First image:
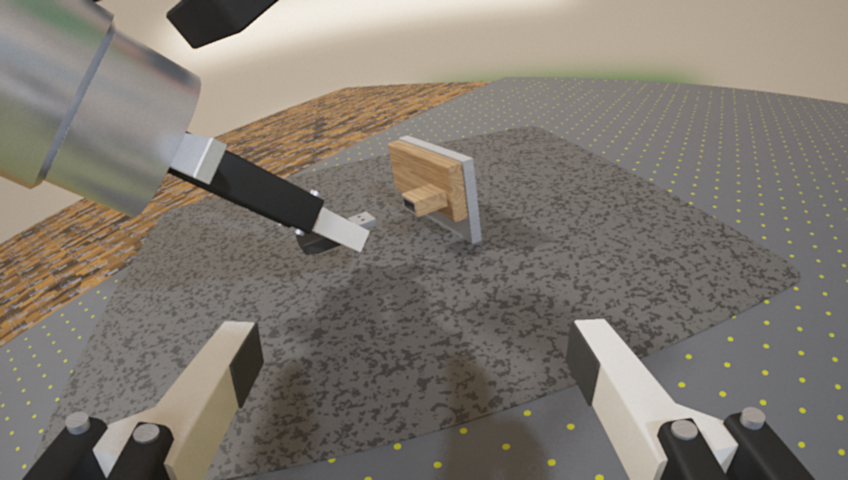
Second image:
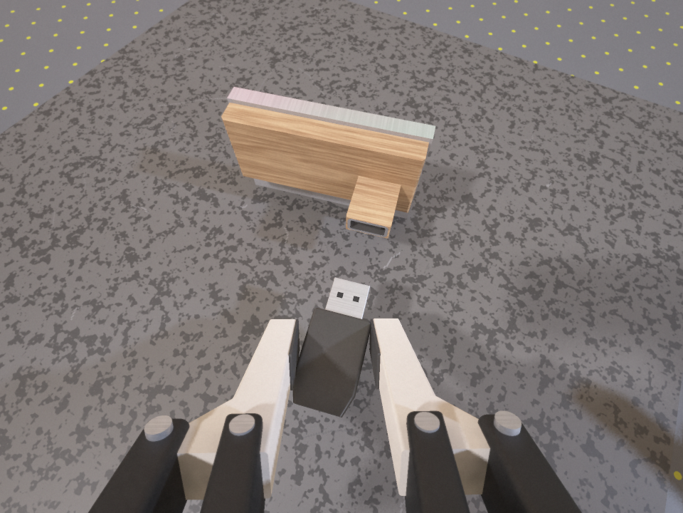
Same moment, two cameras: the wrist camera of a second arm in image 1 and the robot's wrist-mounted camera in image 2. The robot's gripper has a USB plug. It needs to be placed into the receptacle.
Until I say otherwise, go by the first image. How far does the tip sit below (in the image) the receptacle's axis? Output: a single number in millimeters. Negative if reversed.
-0.1

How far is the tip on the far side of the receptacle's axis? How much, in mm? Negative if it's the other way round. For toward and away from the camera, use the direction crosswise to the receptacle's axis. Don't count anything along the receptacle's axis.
0.0

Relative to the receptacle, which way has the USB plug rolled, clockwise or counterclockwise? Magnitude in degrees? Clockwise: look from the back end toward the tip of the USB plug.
0 degrees
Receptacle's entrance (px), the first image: [409, 205]
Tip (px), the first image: [371, 218]
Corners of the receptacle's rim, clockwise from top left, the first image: [403, 197], [414, 204], [415, 213], [404, 206]
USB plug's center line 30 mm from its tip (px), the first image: [318, 238]
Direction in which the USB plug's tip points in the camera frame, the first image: [0.86, -0.34, 0.38]
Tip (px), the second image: [352, 283]
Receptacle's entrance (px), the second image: [367, 228]
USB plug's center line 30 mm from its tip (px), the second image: [327, 375]
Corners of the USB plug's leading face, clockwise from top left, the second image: [334, 276], [370, 285], [369, 290], [334, 281]
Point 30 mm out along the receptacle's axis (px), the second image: [346, 305]
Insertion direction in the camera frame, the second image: [0.26, -0.86, 0.44]
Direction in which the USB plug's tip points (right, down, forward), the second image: [0.26, -0.86, 0.43]
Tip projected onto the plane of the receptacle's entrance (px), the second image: [367, 227]
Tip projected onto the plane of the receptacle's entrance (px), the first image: [409, 205]

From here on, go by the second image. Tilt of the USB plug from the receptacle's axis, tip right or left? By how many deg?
0 degrees
